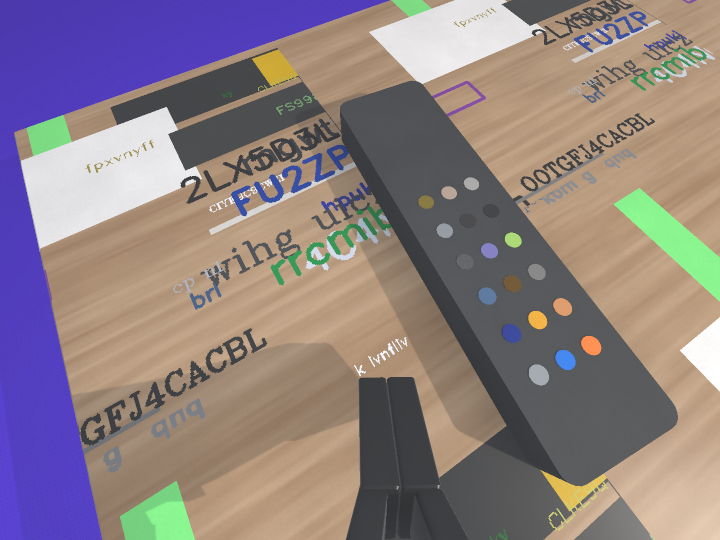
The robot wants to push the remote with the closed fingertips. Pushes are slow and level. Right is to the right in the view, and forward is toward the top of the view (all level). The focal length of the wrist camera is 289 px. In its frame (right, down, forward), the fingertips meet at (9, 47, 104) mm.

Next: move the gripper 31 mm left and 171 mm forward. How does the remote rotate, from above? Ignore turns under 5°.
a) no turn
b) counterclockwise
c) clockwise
a

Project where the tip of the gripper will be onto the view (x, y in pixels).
(322, 76)
